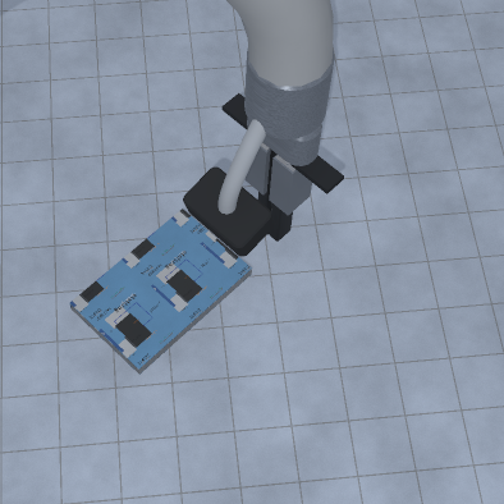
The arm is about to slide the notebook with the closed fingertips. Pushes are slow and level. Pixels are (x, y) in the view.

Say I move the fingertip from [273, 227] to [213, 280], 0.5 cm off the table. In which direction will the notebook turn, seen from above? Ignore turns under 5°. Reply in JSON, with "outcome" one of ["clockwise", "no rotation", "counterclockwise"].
{"outcome": "clockwise"}
